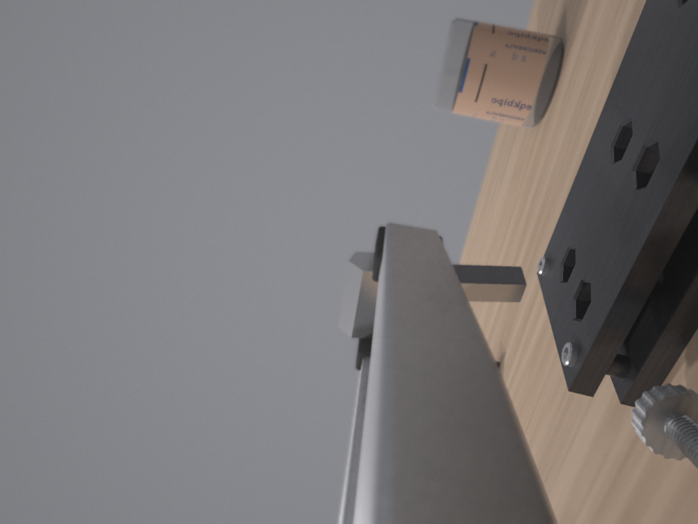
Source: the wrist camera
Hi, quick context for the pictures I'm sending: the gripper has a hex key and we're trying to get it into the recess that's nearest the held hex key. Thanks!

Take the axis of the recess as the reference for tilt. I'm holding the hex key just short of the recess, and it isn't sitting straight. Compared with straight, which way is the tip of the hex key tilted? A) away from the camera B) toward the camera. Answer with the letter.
A

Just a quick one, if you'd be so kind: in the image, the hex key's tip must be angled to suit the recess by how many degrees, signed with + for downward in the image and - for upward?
+10°
